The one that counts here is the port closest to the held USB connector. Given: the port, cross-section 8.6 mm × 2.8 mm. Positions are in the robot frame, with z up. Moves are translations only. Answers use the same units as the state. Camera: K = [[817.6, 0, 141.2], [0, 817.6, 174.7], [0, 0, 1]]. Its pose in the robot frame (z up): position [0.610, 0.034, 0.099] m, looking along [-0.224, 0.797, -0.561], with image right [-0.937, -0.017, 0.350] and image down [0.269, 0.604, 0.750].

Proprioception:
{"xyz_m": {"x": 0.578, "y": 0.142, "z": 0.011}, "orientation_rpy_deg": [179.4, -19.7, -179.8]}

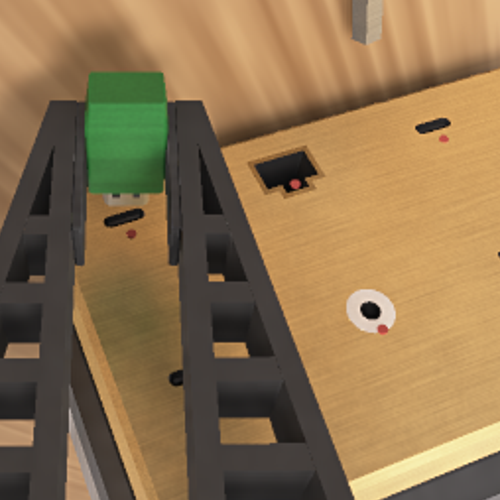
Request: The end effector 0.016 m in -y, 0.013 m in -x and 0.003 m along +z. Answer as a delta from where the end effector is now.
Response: {"x": -0.013, "y": -0.016, "z": 0.003}

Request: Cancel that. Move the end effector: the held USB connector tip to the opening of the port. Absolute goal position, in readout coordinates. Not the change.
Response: {"x": 0.577, "y": 0.154, "z": 0.007}
